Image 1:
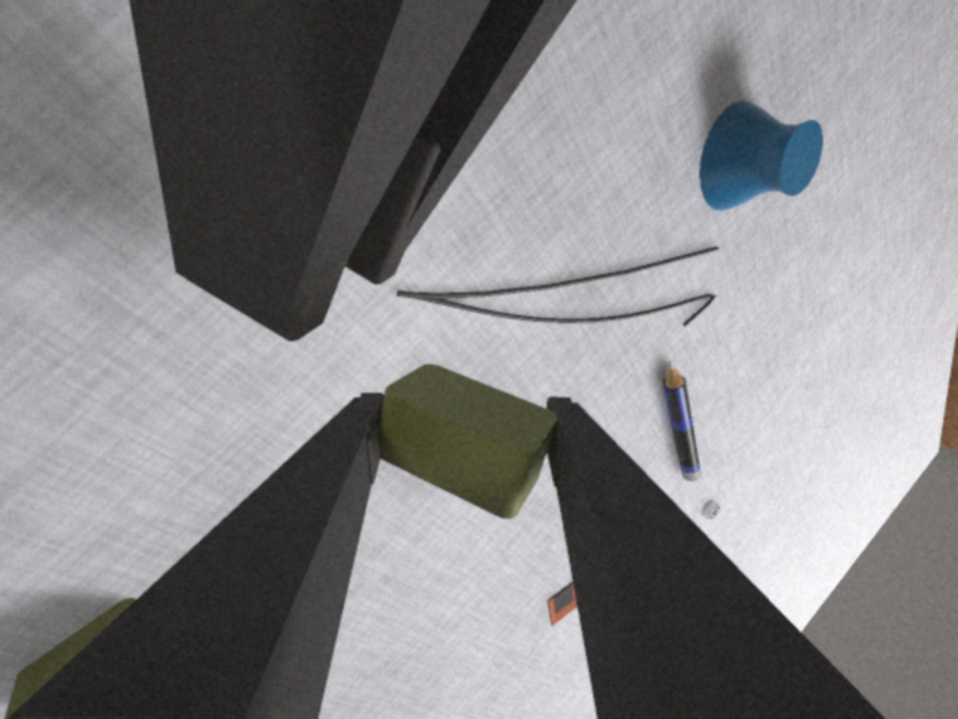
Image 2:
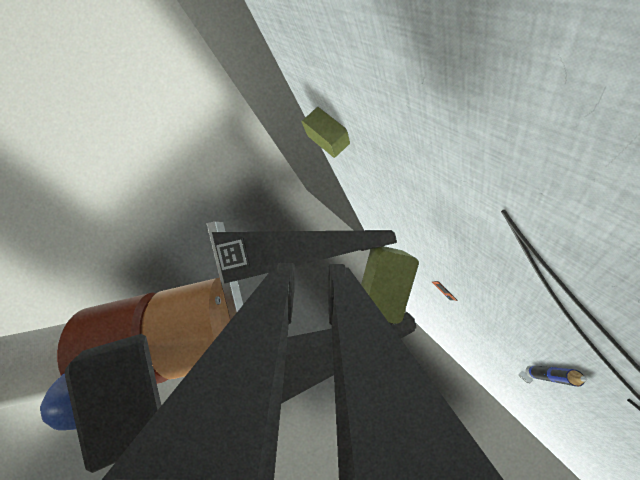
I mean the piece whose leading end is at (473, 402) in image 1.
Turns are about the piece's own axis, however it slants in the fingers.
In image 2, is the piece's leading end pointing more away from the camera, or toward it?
toward

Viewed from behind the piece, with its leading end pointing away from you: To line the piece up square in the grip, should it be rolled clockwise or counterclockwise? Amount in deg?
25.9° clockwise
